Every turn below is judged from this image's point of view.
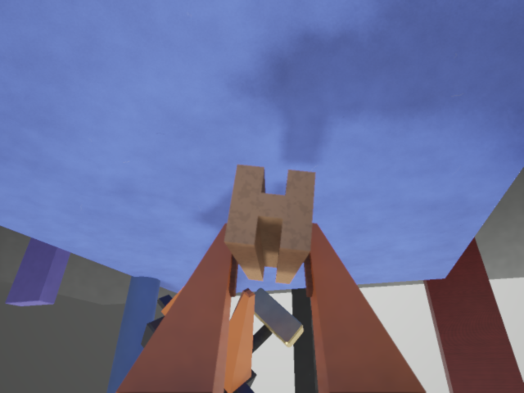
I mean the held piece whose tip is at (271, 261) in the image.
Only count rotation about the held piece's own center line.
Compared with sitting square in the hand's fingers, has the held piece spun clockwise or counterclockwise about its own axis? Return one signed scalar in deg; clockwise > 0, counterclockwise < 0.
6
